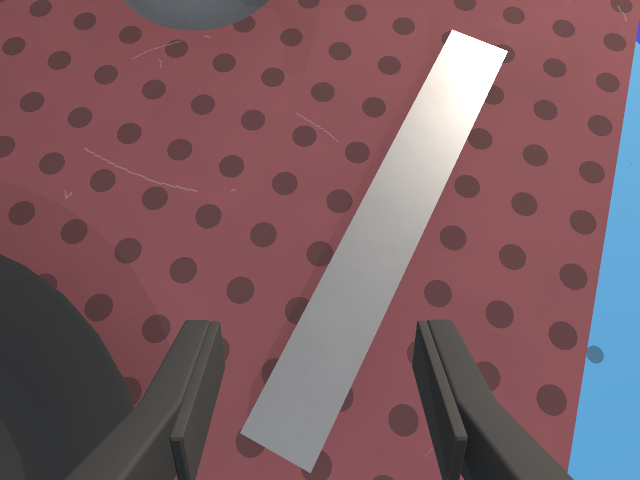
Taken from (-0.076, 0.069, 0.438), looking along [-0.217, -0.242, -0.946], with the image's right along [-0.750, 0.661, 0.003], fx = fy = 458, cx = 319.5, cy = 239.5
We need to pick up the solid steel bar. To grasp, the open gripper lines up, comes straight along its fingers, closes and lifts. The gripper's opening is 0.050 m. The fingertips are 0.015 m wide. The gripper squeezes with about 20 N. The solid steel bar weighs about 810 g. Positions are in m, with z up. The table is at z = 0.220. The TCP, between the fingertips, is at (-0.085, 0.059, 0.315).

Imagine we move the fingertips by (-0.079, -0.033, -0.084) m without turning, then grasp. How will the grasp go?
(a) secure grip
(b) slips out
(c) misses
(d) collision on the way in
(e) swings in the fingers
b

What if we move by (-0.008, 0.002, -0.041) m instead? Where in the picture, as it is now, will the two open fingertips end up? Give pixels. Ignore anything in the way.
(268, 346) and (411, 345)

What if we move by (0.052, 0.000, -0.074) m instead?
(154, 454) and (282, 454)

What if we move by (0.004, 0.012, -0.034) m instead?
(255, 392) and (410, 392)

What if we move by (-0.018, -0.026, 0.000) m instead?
(217, 231) and (393, 231)

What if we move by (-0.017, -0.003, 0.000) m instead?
(264, 292) and (448, 292)

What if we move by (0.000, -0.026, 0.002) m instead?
(162, 268) and (346, 268)

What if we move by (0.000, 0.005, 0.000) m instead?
(234, 357) and (426, 357)
